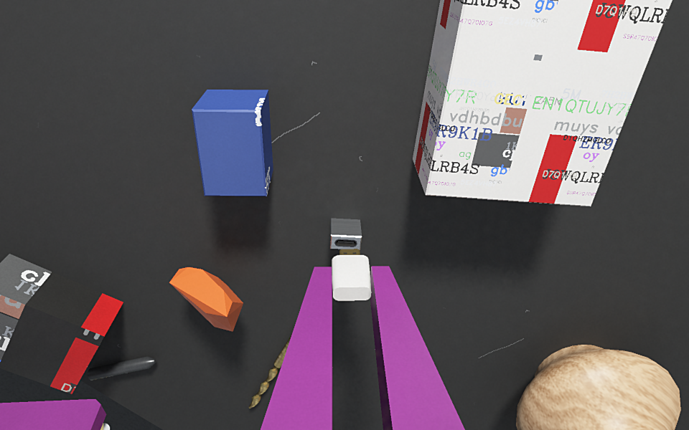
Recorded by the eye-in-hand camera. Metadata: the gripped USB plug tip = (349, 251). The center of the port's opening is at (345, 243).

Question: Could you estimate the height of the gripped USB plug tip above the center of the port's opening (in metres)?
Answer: 0.0071 m
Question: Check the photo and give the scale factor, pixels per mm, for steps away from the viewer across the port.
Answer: 2.0
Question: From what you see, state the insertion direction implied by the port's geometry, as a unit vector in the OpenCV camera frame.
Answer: [-0.02, -0.51, 0.86]
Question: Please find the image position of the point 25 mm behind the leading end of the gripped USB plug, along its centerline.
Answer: (351, 290)
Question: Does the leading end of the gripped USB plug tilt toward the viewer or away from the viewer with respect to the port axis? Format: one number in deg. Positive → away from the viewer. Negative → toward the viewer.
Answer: 0
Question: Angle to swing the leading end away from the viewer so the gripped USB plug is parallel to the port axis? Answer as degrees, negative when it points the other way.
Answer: 0
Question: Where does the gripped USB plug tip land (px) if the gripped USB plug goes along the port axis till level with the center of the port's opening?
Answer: (349, 241)
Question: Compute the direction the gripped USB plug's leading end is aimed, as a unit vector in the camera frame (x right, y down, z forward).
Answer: [-0.02, -0.51, 0.86]
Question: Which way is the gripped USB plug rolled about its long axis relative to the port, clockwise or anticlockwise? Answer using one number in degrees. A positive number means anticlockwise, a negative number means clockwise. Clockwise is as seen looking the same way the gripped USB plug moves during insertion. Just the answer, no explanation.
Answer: 4
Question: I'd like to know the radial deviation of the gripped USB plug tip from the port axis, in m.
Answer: 0.0016 m
